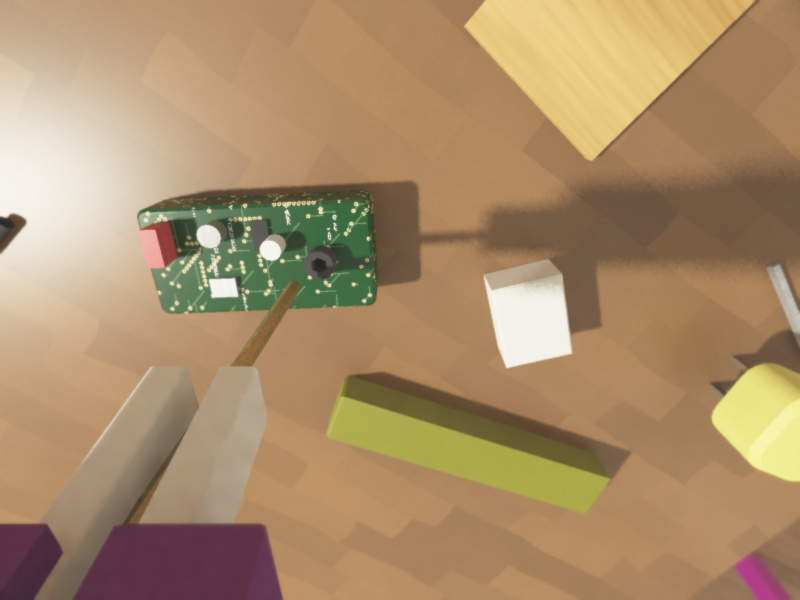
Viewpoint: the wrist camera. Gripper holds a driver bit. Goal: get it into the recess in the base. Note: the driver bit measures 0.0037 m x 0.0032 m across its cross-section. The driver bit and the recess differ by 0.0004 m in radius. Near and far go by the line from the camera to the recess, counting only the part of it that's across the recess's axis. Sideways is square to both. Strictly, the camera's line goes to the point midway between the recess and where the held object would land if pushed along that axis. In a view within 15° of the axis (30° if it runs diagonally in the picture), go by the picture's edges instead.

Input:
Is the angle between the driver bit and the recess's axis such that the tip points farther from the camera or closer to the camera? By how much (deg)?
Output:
closer, 9°
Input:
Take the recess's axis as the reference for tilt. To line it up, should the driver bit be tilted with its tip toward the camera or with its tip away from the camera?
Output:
Tilt it 9° with its tip away from the camera.
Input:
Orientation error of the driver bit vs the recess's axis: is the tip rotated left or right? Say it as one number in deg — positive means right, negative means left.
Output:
3
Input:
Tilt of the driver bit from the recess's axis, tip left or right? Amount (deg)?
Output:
right, 3°
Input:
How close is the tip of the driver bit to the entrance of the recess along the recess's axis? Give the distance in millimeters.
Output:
7 mm
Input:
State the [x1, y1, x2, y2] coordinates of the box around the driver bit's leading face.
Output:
[288, 279, 300, 291]
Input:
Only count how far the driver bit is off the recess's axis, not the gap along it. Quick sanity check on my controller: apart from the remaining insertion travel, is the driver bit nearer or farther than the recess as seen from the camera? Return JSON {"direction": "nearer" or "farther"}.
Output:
{"direction": "farther"}
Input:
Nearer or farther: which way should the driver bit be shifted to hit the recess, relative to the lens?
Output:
Nearer
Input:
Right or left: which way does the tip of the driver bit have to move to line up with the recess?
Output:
right
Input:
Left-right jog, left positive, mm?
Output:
-3 mm
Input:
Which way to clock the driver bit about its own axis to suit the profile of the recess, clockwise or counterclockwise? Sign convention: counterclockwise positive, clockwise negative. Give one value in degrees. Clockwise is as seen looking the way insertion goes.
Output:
3
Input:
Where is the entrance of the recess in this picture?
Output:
(319, 265)
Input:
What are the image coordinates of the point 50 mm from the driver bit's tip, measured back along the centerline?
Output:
(211, 411)
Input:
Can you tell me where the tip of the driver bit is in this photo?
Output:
(294, 285)
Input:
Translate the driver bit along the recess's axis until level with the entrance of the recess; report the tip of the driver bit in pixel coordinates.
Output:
(299, 276)
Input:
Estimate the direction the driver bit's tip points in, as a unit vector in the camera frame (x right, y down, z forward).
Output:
[0.12, -0.49, 0.86]
